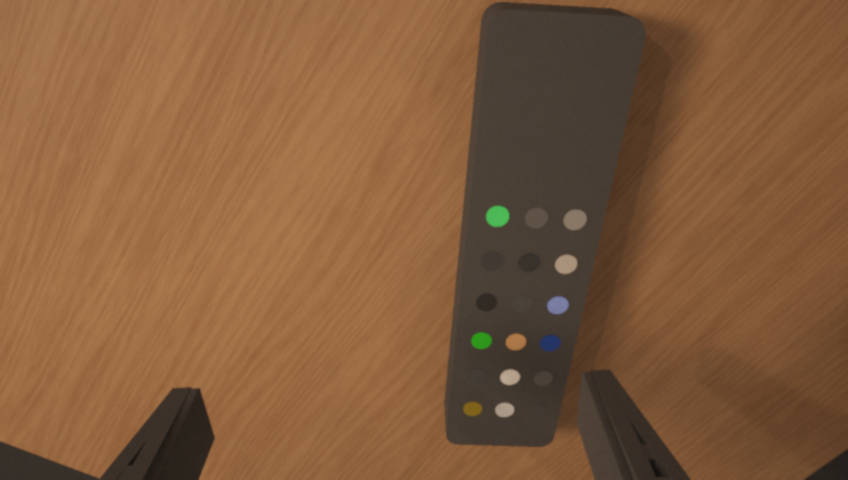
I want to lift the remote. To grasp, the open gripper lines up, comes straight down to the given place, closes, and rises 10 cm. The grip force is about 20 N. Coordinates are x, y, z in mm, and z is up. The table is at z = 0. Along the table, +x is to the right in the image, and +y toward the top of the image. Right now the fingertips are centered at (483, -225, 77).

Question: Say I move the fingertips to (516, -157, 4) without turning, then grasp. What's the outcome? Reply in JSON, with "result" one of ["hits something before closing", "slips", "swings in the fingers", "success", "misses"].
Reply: {"result": "success"}

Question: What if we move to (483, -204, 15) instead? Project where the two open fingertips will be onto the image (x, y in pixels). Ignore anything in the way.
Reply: (259, 210) and (537, 197)

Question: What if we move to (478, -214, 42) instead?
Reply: (223, 287) and (533, 274)
